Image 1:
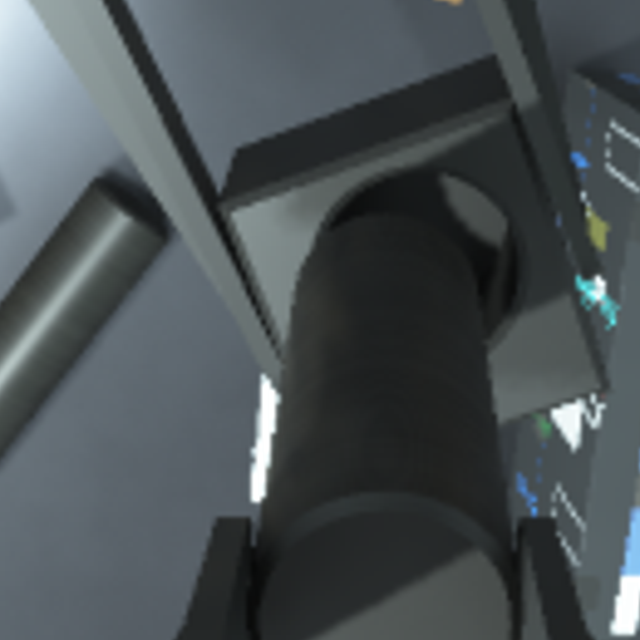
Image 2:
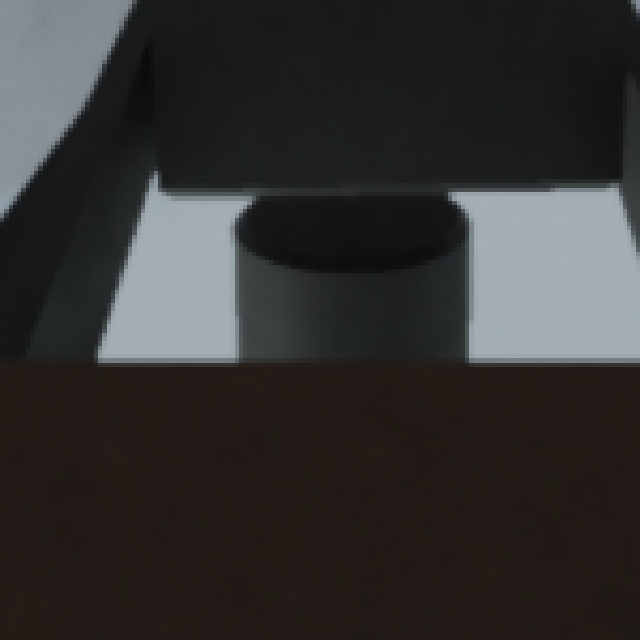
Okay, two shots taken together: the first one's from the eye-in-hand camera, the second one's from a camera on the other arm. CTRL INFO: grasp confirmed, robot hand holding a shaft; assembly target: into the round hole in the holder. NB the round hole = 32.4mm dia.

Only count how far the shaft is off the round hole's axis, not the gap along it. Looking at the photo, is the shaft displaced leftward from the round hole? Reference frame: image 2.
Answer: Yes
